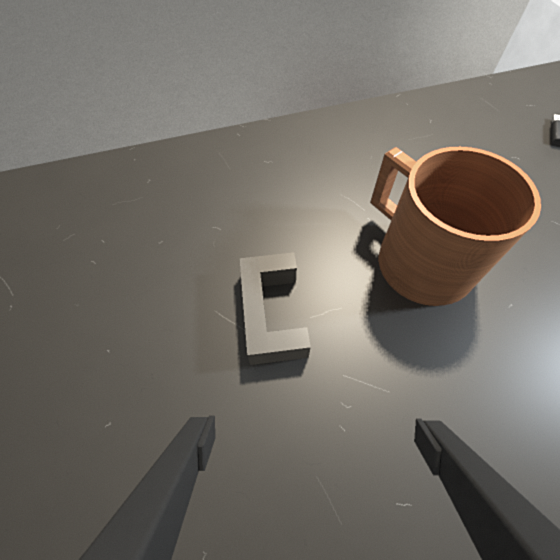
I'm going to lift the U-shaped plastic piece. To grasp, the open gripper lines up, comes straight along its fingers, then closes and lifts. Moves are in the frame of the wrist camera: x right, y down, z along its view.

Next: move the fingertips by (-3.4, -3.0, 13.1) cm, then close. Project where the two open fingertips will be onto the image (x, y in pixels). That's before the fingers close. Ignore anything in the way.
(200, 311) and (298, 312)

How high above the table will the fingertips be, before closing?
2.3 cm

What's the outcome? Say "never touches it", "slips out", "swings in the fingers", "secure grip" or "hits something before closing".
secure grip

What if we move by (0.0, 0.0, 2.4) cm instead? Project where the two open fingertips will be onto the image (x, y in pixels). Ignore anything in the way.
(225, 403) and (393, 405)

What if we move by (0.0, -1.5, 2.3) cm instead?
(225, 369) and (393, 371)

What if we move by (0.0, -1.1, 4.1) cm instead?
(231, 368) and (381, 370)

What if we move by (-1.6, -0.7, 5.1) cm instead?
(201, 371) and (343, 372)

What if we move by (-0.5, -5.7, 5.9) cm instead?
(225, 272) and (361, 273)

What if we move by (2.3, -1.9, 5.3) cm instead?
(278, 346) and (419, 347)

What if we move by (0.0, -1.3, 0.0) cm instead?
(215, 391) and (414, 394)

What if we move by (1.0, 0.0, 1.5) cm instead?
(246, 410) and (424, 413)
